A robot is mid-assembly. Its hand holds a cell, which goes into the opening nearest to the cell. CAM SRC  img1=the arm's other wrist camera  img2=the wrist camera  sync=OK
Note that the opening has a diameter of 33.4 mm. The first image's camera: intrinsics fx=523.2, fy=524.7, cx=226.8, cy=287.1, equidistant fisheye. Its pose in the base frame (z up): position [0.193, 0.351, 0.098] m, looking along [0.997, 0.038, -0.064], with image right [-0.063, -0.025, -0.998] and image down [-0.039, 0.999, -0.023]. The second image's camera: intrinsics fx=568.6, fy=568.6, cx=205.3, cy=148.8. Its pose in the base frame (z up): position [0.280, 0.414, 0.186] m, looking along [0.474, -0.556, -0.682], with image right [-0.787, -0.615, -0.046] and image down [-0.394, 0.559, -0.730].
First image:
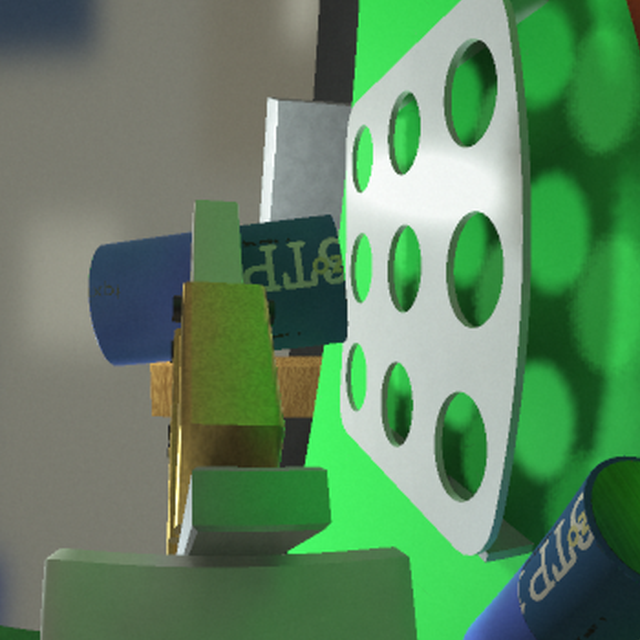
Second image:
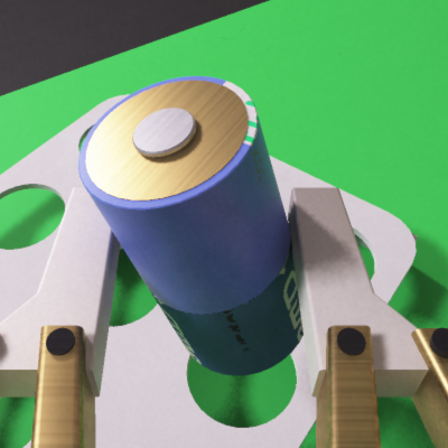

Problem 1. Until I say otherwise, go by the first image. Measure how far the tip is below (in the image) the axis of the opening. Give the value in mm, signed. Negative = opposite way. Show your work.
Tip at [338, 278], opening at [472, 269]
Gap along the axis ≈ 41.5 mm
Pushed straight in, it lands at [477, 282]
Its miss has a component of 12.5 px toward the bottom of the picture
Scale that way ≈ 3.55 px/mm
Offset = 12.5 / 3.55 = 3.5 mm
Answer: +3.5
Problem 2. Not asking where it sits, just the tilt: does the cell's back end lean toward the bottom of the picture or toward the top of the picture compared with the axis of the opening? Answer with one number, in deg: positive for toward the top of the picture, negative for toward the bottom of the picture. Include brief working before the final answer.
Tip at [338, 278]
50 mm back along its center line: [149, 300]
If it were straight, that would be at [141, 273]
The difference has a component of 28.5 px toward the bottom of the picture
At about 3.89 px/mm, that's 28.5 / 3.89 = 7.3 mm
Its back end leans asin(7.3 / 50) = 8° that way, so its tip points toward the top of the picture
Answer: -8
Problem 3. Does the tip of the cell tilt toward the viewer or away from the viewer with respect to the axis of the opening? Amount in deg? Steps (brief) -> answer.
If it were straight, the cell would be seen about 74° from end-on
It's seen about 84° from end-on
Its back end leans 84 - 74 = 10° away from the viewer, so its tip points toward the viewer
Answer: 10° toward
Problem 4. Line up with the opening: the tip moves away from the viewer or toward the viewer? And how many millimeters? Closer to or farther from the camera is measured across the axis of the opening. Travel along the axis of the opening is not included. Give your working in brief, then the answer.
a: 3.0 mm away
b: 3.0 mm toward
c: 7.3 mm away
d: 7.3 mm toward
The first image: tip at [338, 278], opening at [472, 269]
The second image: tip at [243, 310], opening at [241, 370]
Let g be the gap along the axis, d the offset away from the first image's camera, and s the offset downward in the first image
s ≈ 3.5 mm
In the first image it looks 34.2 mm out along the axis: 0.86 g + 0.51 d - 0.01 s = 34.2
In the second image it looks 0.4 mm across the axis (right is positive): -0.81 d - 0.58 s = 0.4
Solving: g = 41.6 mm, d = -3.0 mm
Answer: a
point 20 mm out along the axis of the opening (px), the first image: [410, 267]
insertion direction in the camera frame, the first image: [1.00, 0.02, 0.06]
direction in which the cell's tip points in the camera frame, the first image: [0.99, -0.12, -0.11]
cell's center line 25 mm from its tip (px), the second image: [217, 252]
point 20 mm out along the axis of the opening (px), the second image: [241, 337]
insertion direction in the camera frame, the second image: [0.05, 0.73, 0.68]
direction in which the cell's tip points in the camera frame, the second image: [0.27, 0.70, 0.67]
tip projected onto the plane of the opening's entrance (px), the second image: [243, 385]
